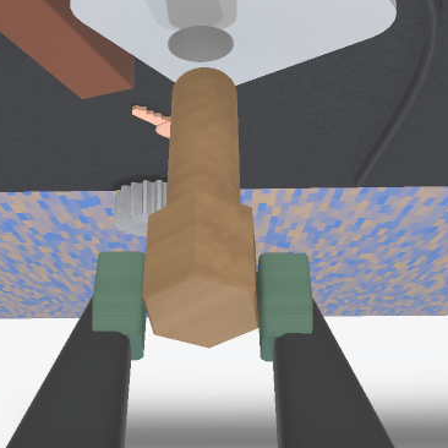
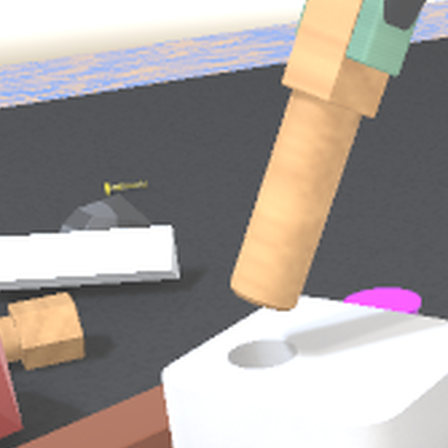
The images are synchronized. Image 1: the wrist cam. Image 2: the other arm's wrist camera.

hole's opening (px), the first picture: [200, 44]
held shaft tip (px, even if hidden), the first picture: [204, 92]
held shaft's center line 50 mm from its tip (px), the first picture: [203, 238]
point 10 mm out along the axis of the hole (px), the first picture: [200, 80]
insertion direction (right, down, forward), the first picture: [0.00, -0.98, 0.19]
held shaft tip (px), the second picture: [261, 300]
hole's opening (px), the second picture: [262, 353]
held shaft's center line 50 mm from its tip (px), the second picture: [331, 89]
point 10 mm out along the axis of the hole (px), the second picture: [258, 315]
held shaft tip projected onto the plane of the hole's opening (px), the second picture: [268, 354]
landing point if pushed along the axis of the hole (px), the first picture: [204, 42]
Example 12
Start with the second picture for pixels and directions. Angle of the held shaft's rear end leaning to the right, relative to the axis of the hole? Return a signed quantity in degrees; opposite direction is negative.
25
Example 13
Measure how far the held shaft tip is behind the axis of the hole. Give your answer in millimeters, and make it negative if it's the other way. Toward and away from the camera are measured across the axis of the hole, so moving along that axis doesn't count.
-1
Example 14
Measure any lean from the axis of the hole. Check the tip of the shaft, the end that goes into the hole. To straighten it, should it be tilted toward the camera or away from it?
Away from it
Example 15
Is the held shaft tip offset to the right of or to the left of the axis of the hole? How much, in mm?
right, 1 mm
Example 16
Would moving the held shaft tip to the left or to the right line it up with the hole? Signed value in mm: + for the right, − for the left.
-1
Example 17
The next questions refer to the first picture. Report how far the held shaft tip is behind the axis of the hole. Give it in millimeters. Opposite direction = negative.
-1
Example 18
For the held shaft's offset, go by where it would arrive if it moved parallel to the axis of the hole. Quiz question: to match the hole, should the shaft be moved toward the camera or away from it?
Away from it
